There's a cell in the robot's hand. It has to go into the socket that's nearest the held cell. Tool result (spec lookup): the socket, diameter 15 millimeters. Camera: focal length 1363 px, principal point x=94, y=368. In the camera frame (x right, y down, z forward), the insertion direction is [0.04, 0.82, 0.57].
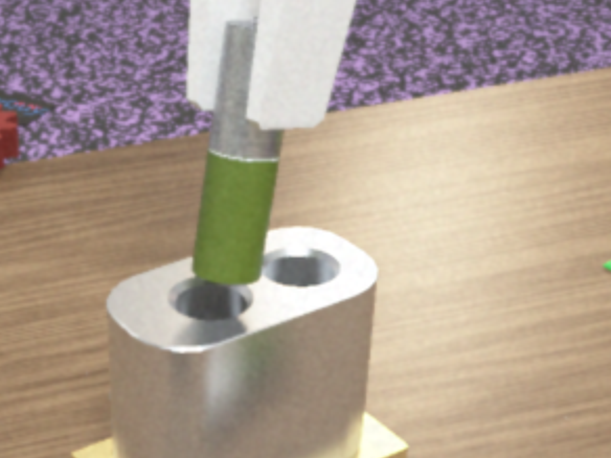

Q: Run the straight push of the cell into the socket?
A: No. Swing the cell's upper end 7 degrees to the left and 14 degrees nearer to the camera, pivoting on its tip. Shift the cell 3 mm to the left and 2 mm further from the camera. Then push it straight in.
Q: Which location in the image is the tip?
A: x=225, y=275
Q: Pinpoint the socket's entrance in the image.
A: x=210, y=297
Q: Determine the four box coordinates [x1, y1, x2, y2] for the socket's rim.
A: [174, 278, 247, 316]
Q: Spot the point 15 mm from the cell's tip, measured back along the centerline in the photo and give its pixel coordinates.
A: x=236, y=203
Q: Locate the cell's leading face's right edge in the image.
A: x=260, y=279
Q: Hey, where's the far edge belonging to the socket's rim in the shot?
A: x=211, y=278
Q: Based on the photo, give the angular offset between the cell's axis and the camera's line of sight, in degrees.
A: 74
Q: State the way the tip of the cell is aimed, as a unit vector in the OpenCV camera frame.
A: [-0.11, 0.93, 0.36]
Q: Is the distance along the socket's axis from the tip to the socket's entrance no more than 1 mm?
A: no
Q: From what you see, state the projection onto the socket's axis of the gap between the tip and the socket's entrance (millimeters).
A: 7
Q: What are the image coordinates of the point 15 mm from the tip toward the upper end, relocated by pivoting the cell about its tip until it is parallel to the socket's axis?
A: x=226, y=209
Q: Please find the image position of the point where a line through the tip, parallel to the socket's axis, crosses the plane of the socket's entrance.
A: x=225, y=302
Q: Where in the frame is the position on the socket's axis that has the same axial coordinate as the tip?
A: x=211, y=269
